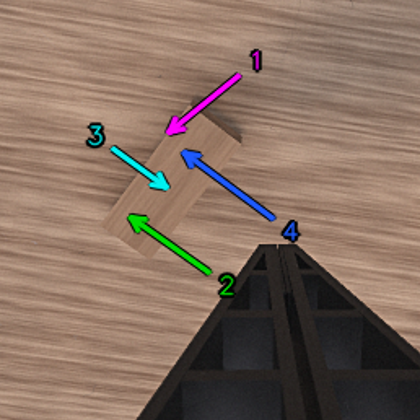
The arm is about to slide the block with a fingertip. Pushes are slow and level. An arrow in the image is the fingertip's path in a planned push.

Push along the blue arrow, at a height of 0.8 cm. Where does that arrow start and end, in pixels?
From (272, 218) to (184, 153)

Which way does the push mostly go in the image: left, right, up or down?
left

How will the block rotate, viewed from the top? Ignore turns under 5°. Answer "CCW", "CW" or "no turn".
CCW
